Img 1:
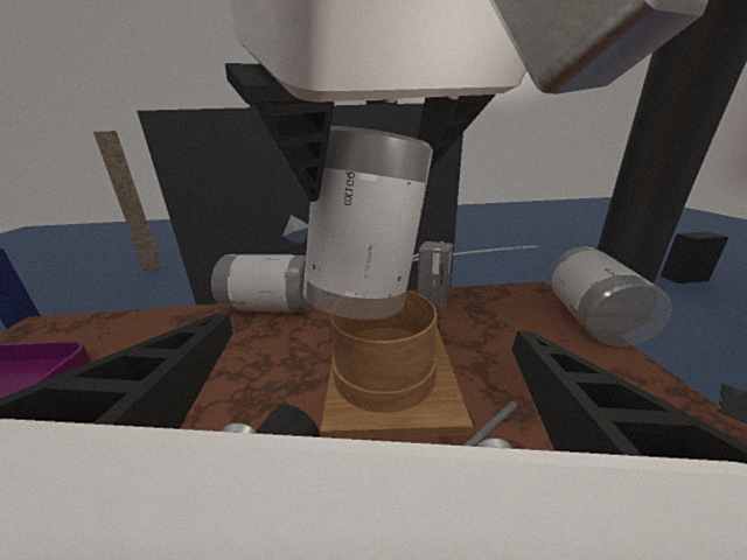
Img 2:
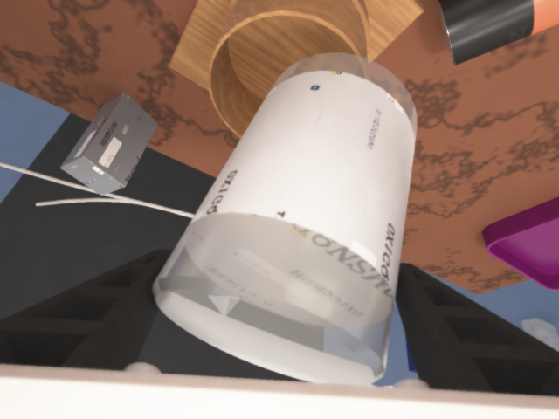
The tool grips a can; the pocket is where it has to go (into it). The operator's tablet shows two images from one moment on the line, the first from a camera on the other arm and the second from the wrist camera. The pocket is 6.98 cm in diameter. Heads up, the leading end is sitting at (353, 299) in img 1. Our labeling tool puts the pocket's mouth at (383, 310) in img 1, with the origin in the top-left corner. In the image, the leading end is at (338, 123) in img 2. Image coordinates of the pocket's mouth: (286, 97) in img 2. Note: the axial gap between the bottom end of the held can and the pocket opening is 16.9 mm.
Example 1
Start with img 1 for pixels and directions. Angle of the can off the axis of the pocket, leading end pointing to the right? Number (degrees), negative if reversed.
-10

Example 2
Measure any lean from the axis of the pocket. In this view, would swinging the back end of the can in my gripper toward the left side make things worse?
No

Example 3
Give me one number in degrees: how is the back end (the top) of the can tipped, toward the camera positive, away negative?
-6°

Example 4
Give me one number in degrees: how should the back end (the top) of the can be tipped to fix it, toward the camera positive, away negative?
+6°

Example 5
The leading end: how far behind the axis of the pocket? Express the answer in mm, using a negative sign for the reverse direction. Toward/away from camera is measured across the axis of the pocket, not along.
-14

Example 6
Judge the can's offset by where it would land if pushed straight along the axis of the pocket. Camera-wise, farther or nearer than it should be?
Nearer
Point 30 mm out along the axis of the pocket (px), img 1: (382, 270)
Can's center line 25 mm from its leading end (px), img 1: (358, 261)
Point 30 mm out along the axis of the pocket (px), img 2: (279, 142)
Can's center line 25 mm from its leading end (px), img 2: (323, 164)
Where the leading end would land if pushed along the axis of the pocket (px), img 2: (338, 99)
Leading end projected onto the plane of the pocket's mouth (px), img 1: (355, 322)

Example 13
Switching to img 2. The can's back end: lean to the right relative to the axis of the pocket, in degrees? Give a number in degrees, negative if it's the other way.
-12
